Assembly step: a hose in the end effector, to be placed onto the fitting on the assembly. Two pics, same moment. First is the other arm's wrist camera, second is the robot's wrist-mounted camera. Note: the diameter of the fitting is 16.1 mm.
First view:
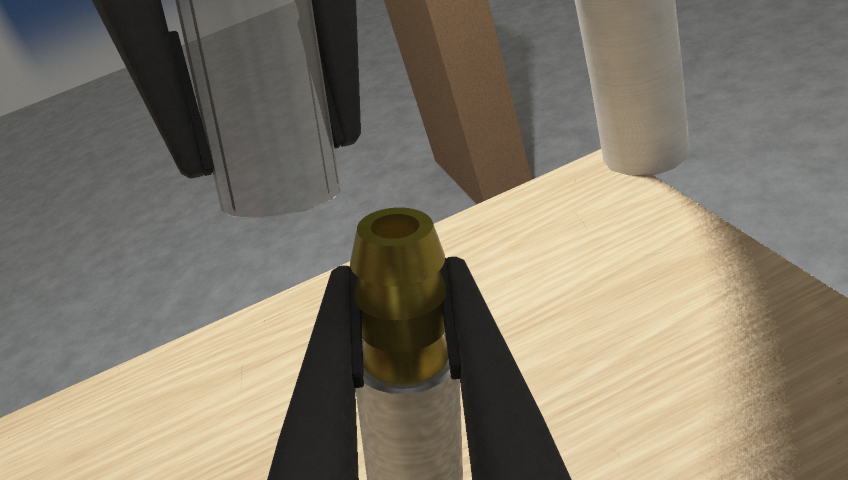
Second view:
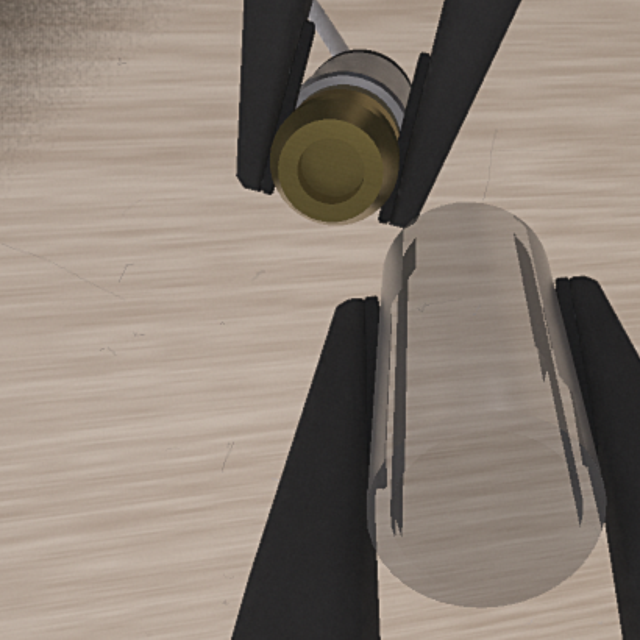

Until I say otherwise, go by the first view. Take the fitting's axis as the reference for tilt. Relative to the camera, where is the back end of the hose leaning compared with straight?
Away from the camera
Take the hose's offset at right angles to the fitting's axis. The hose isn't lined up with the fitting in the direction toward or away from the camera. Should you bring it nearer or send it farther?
Nearer
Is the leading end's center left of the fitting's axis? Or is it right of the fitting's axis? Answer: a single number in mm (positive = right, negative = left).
-18.2
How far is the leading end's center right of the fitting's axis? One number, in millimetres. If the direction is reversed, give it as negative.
-18.2
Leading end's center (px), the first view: [281, 198]
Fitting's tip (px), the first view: [394, 225]
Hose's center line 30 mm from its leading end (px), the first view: [247, 16]
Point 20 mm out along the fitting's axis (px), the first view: [385, 110]
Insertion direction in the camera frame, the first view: [0.05, 0.86, 0.51]
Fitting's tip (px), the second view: [331, 171]
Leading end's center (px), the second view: [466, 279]
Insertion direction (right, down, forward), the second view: [-0.08, -0.23, 0.97]
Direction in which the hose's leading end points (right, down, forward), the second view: [-0.08, -0.41, 0.91]
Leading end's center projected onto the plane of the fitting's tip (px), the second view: [465, 274]
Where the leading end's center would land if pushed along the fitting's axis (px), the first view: [283, 210]
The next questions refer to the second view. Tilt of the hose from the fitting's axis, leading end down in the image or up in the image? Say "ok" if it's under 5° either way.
Up
